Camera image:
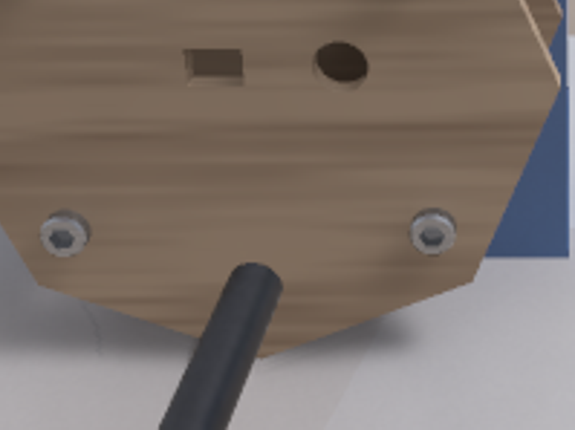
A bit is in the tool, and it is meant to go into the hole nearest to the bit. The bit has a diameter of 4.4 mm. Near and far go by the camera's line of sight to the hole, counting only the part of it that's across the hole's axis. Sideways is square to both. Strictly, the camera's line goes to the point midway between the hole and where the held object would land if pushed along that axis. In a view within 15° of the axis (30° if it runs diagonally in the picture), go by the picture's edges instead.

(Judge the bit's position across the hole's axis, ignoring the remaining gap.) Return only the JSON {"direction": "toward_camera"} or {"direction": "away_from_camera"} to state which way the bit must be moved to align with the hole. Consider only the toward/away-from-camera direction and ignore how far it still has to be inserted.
{"direction": "toward_camera"}
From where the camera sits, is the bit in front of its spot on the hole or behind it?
behind
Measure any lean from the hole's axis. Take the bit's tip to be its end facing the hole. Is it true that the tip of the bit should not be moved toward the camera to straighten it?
Yes
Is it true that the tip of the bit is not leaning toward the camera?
No
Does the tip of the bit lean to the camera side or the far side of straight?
It leans to the camera side, by 7°.
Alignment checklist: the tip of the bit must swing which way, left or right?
left
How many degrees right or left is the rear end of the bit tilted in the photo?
3° left.
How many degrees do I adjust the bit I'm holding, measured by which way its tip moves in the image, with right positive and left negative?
-3°
